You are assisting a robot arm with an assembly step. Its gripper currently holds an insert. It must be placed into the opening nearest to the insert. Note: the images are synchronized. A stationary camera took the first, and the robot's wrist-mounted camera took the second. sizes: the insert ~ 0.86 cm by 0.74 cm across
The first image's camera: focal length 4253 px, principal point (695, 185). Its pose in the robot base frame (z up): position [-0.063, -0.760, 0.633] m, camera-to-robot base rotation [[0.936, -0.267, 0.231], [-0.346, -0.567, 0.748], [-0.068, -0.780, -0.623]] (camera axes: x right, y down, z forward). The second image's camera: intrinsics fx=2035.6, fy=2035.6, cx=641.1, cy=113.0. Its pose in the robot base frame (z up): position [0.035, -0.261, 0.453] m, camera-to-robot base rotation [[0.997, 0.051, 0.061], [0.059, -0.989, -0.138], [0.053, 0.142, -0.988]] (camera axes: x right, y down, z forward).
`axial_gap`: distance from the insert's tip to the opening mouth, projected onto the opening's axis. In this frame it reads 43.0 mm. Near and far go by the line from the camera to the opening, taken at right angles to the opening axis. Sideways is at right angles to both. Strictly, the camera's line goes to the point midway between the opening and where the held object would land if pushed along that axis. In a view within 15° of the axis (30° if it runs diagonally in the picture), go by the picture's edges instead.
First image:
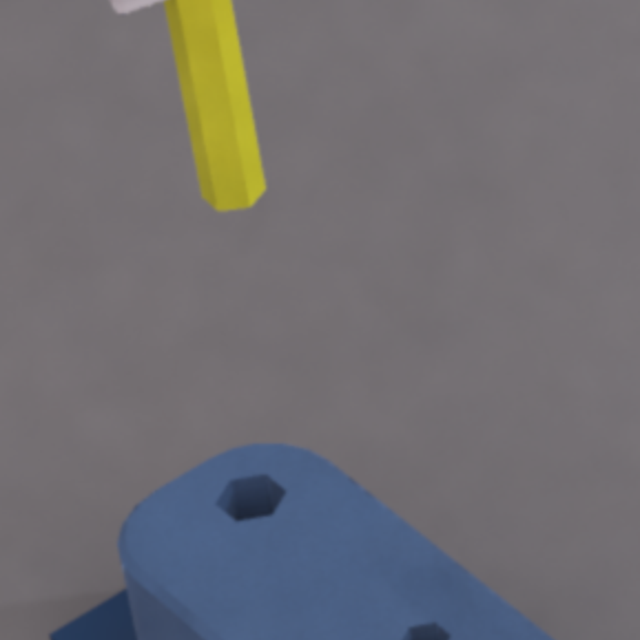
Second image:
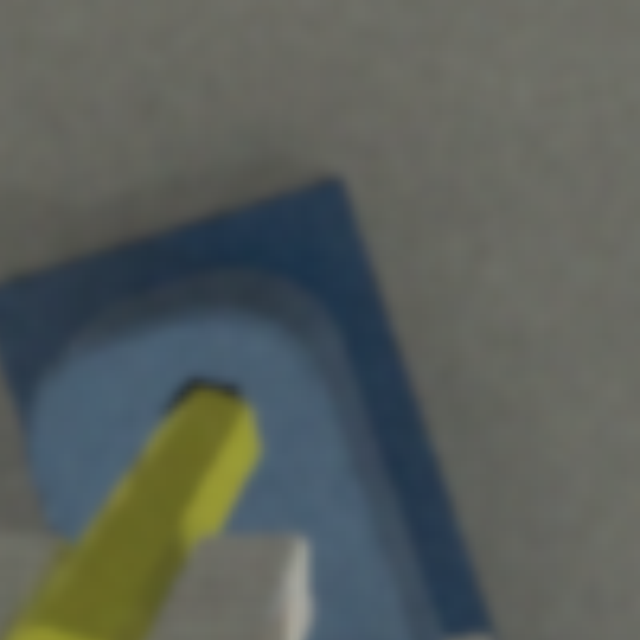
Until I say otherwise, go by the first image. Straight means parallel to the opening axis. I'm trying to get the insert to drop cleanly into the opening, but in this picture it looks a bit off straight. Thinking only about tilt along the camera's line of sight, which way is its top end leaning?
Away from the camera
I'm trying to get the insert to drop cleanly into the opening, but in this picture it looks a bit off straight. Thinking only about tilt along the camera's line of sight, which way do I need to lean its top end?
Toward the camera
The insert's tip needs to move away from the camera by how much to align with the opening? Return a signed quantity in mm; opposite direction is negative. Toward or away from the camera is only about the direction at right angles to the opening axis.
-12.7
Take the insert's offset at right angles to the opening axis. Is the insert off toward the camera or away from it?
away
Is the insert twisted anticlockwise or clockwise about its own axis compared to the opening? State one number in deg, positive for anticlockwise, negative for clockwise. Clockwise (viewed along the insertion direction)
-5
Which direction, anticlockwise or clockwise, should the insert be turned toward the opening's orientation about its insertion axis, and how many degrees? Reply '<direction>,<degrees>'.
anticlockwise,5
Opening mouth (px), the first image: (251, 497)
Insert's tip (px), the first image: (233, 193)
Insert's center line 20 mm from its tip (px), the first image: (210, 71)
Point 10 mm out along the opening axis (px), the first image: (241, 443)
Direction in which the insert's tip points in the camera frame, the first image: [0.09, 0.80, 0.59]
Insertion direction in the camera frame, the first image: [0.07, 0.78, 0.62]
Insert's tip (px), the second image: (212, 435)
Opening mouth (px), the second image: (206, 419)
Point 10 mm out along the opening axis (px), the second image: (191, 447)
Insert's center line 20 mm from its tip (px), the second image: (170, 504)
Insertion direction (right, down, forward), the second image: [-0.05, -0.14, 0.99]
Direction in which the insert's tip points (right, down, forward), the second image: [-0.05, -0.10, 0.99]
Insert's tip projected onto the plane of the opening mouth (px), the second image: (274, 315)
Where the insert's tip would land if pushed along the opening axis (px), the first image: (275, 431)
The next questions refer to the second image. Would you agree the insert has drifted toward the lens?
Yes
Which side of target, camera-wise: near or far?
Near.
